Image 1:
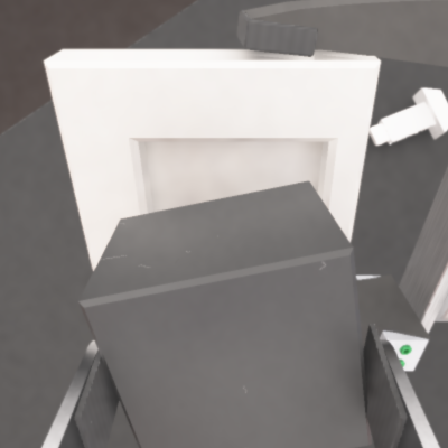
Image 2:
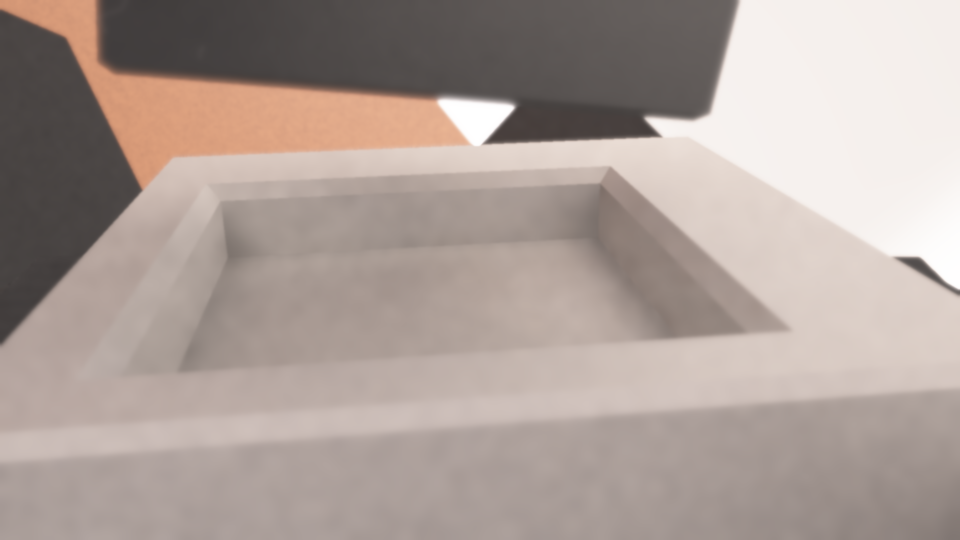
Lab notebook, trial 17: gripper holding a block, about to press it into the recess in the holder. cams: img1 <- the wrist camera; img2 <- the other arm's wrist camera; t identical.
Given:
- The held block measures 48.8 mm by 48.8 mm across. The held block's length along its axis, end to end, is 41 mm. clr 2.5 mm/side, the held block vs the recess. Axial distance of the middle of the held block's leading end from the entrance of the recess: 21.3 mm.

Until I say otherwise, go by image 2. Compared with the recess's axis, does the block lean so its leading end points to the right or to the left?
Left
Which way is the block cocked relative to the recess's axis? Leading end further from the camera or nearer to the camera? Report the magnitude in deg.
3° further
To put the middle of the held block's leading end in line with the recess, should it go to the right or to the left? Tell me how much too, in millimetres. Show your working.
Leading end at (378, 44), recess at (427, 239)
Gap along the axis ≈ 21.3 mm
Pushed straight in, it lands at (389, 240)
Its miss has a component of 37.8 px to the left
Scale that way ≈ 8.98 px/mm
Offset = 37.8 / 8.98 = 4.2 mm
So: 4.2 mm right
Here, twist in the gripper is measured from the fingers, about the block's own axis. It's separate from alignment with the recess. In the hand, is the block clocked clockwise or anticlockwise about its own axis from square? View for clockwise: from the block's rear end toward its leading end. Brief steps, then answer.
Across its leading end, its midline runs from (131, 19) to (584, 65)
Square in the fingers, that would run from (138, 12) to (598, 74)
So it's rolled about 11° anticlockwise
So: Anticlockwise
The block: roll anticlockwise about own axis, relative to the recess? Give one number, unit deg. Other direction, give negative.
11
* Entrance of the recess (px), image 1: (234, 226)
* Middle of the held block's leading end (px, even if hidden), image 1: (233, 280)
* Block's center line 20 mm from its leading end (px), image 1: (236, 322)
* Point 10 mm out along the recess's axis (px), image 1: (233, 244)
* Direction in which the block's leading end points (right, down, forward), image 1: [-0.06, -0.42, 0.91]
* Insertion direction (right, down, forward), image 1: [0.00, -0.56, 0.83]
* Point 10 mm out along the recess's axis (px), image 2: (423, 151)
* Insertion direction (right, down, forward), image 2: [0.01, 0.93, 0.36]
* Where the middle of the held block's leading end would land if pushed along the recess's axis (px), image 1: (234, 237)
